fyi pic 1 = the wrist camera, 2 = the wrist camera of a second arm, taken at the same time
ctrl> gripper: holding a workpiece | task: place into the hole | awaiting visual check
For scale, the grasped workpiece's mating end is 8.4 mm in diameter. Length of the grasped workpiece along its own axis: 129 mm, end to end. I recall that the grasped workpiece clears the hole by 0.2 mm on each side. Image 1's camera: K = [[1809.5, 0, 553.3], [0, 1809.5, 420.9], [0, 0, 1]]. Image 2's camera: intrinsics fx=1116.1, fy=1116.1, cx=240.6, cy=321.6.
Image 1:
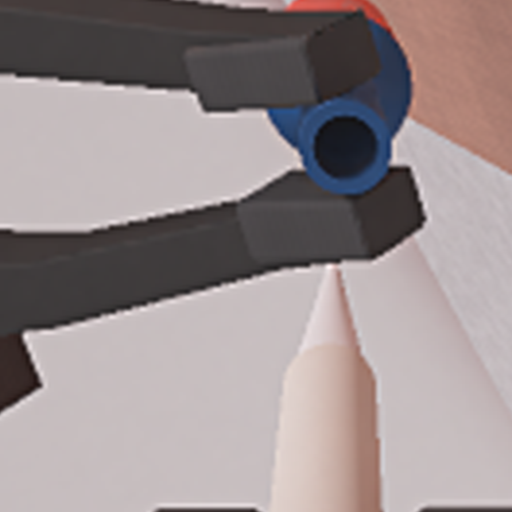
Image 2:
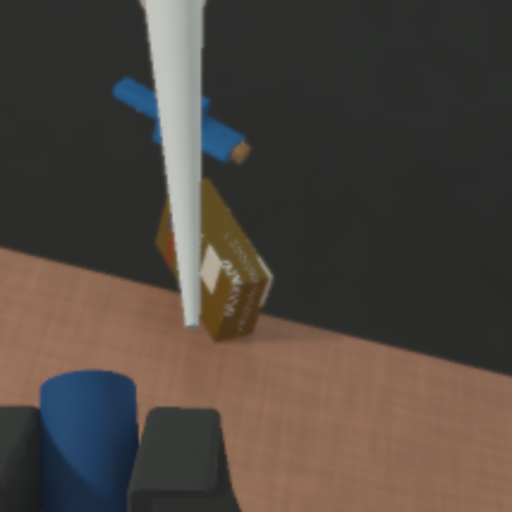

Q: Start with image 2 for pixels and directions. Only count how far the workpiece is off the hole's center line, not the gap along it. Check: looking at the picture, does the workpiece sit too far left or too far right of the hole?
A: Too far right
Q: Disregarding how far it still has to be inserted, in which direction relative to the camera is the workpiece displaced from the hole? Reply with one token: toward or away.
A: toward
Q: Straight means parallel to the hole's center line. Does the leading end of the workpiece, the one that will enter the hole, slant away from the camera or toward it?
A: away
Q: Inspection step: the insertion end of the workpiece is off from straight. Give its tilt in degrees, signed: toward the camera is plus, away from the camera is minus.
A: -2°
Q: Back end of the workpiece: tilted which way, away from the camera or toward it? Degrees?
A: Toward the camera, 2°
